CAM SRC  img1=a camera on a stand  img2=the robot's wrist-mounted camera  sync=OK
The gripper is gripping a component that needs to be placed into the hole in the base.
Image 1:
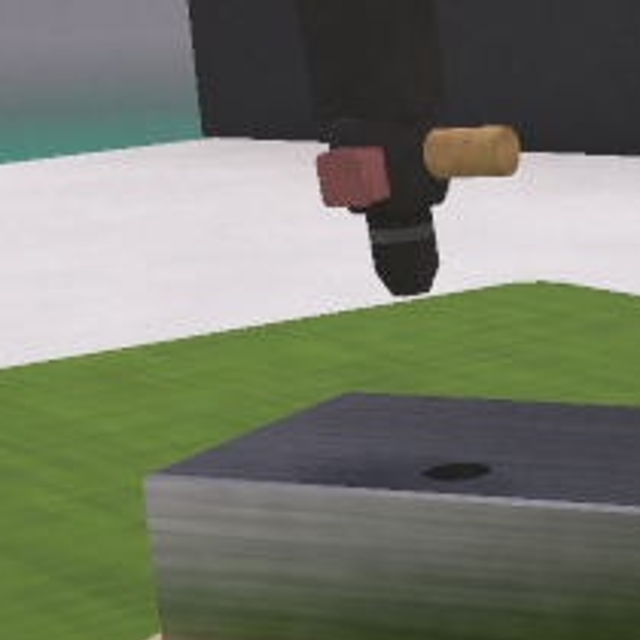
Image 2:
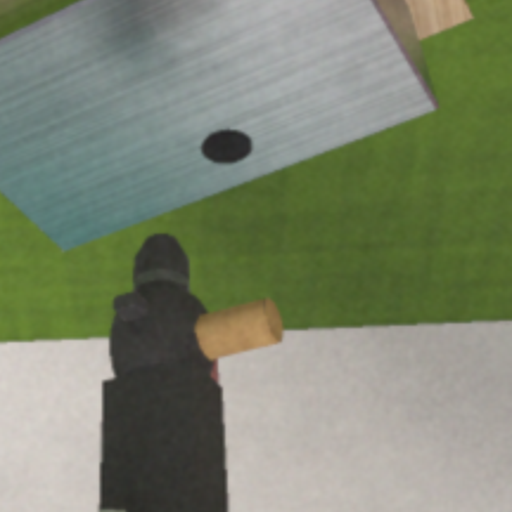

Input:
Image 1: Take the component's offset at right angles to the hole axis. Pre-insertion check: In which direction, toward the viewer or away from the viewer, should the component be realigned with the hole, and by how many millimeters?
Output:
Toward the viewer, 10.1 mm

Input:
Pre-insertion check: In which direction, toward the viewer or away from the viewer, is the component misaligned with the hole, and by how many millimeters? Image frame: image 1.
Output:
Away from the viewer, 10.1 mm

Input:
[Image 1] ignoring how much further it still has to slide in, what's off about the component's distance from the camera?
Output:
it's too far

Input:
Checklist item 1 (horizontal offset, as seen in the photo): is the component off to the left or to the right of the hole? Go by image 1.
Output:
Left

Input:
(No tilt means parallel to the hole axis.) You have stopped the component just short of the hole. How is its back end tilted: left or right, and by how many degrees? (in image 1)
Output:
Left, 4°

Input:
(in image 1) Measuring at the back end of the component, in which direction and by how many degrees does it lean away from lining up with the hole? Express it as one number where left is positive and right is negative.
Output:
+4°

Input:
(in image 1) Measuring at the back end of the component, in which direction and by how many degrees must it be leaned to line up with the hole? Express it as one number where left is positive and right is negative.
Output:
-4°
